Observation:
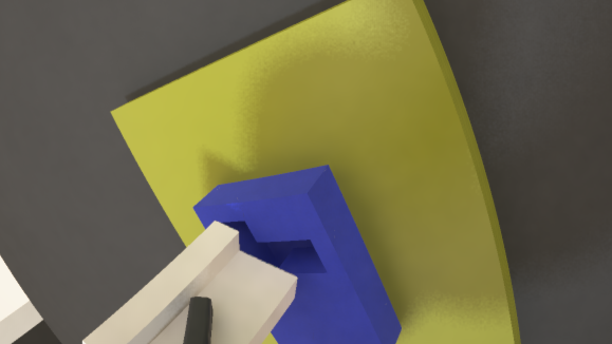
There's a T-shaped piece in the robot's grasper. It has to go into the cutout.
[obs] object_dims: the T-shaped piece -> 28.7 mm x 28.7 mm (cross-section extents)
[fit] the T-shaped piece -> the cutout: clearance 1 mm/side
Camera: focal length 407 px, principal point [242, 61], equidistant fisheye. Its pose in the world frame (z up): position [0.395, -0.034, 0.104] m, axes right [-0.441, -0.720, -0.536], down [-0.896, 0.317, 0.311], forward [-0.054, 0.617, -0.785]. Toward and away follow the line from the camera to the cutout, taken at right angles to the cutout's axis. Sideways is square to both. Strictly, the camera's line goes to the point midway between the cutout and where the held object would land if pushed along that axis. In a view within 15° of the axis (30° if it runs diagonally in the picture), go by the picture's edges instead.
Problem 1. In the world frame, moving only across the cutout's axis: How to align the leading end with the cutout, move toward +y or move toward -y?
-y
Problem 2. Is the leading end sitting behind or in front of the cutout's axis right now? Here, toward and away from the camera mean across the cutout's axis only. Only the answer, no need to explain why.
behind
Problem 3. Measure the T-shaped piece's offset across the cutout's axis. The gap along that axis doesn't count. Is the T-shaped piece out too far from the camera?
Yes
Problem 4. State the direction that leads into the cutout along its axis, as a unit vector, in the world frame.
[0.00, 0.00, -1.00]
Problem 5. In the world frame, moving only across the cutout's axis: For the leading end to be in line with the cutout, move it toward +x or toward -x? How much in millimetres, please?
-x, 0.3 mm
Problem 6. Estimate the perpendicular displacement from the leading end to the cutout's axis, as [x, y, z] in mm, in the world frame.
[-0.3, -5.2, 0.0]
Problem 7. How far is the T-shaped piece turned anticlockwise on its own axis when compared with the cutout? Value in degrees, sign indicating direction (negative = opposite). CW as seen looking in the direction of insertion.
-32.1
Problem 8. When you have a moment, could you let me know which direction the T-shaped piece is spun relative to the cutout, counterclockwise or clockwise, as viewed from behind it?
Clockwise
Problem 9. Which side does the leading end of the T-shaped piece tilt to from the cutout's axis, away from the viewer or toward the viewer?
toward
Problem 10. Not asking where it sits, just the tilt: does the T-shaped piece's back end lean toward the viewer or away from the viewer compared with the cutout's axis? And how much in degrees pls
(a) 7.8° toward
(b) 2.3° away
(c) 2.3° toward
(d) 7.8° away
b
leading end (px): [257, 266]
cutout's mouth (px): [277, 258]
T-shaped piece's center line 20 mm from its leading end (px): [219, 311]
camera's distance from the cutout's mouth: 13.1 cm
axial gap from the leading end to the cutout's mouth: 4.6 mm
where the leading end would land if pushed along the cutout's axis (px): [264, 257]
